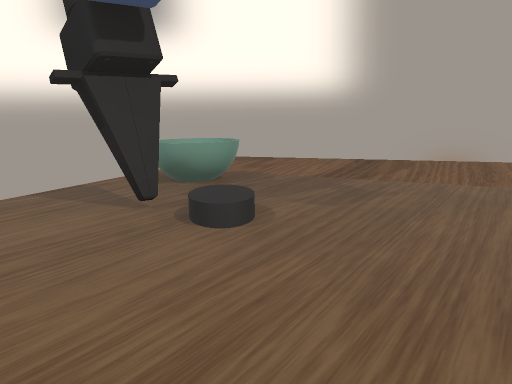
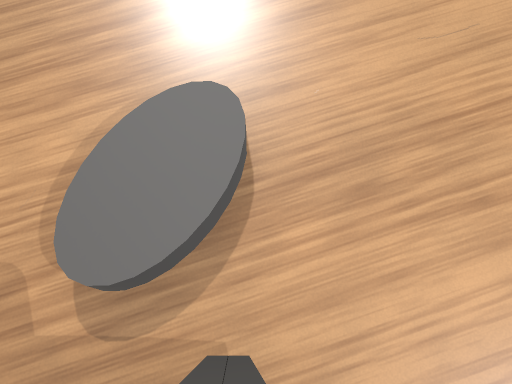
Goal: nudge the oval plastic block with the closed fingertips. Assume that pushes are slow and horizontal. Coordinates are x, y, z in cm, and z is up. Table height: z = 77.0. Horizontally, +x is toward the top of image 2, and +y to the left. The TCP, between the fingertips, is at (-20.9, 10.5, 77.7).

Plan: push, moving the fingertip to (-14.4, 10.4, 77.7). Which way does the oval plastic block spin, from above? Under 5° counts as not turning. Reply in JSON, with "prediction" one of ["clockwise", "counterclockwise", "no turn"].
{"prediction": "counterclockwise"}
